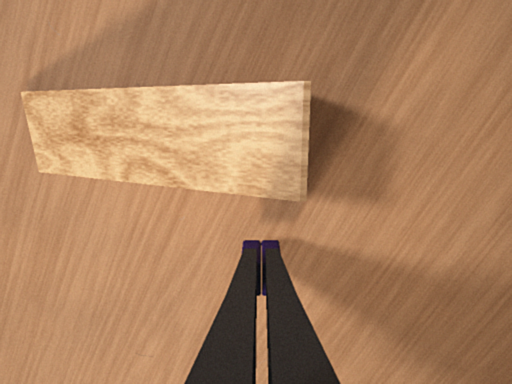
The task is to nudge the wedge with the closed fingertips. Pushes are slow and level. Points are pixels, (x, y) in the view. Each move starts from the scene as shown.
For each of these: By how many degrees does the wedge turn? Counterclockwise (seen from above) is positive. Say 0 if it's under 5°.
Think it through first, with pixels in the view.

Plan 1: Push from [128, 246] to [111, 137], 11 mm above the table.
Center of mass: [192, 134]
Looking along the push, its line passes 36 mm left of the center of mass.
Pushing on the left turns it clockwise.
Answer: -24

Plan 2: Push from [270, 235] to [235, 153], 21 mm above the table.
Center of mass: [192, 134]
Looking along the push, its line passes 14 mm right of the center of mass.
Pushing on the right turns it counterclockwise.
Answer: 14

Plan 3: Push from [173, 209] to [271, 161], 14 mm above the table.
Center of mass: [192, 134]
Looking along the push, its line passes 24 mm right of the center of mass.
Pushing on the right turns it counterclockwise.
Answer: 13

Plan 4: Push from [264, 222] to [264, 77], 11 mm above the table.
Center of mass: [192, 134]
Looking along the push, its line passes 29 mm right of the center of mass.
Pushing on the right turns it counterclockwise.
Answer: 44

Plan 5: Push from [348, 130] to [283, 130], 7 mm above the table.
Center of mass: [192, 134]
The line of the push goes through the center of mass.
That leaves almost no lever to turn it.
Answer: 0

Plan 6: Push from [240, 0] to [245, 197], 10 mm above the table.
Center of mass: [192, 134]
Looking along the push, its line passes 20 mm left of the center of mass.
Pushing on the left turns it clockwise.
Answer: -48

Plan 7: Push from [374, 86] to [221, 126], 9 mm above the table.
Center of mass: [192, 134]
The line of the push goes through the center of mass.
That leaves almost no lever to turn it.
Answer: 0

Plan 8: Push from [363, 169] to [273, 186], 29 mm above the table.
Center of mass: [192, 134]
Looking along the push, its line passes 24 mm left of the center of mass.
Pushing on the left turns it clockwise.
Answer: -6
